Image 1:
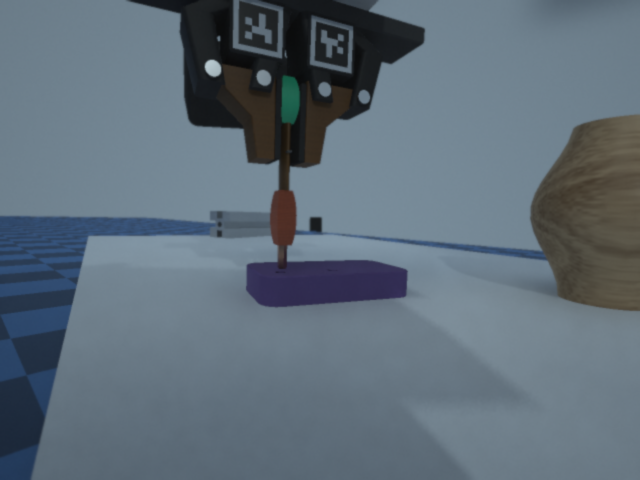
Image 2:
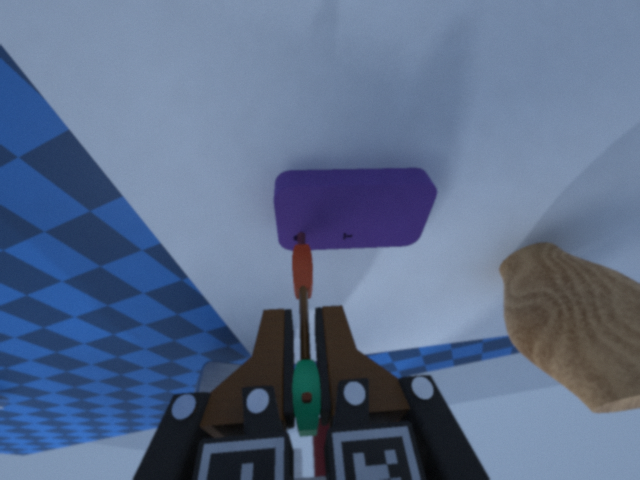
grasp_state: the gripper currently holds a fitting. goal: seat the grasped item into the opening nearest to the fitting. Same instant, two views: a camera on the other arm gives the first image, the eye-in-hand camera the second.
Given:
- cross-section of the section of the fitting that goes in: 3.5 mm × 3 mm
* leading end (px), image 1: (282, 268)
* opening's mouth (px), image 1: (280, 272)
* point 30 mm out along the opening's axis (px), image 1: (282, 186)
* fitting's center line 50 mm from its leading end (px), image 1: (285, 126)
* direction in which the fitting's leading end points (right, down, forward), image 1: [-0.03, 1.00, 0.09]
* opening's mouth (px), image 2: (297, 238)
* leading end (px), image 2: (301, 234)
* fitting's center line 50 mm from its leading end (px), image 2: (305, 363)
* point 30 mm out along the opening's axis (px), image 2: (299, 302)
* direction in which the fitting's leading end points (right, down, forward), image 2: [-0.07, -0.71, 0.70]
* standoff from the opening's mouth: 0.8 mm
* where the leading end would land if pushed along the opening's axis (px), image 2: (301, 232)
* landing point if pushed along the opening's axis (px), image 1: (281, 270)

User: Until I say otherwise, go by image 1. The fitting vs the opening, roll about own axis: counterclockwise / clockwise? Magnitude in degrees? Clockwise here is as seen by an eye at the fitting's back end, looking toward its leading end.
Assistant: Unclear from this view: probably between 14° clockwise and 23° counterclockwise. I'd look again from closer, or from another side.

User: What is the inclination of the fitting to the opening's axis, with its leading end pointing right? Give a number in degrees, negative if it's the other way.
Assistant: 0

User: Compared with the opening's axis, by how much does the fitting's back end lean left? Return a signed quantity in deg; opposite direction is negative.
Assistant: 0

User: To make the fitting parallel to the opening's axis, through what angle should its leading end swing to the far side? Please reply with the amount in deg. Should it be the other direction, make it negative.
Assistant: 0

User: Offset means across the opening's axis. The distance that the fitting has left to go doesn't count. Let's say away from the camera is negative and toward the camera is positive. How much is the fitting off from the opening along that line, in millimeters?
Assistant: -3.2 mm

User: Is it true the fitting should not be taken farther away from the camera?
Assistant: Yes

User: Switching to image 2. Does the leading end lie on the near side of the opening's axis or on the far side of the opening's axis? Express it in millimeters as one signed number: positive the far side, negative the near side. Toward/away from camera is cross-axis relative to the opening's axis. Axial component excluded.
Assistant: -2.9
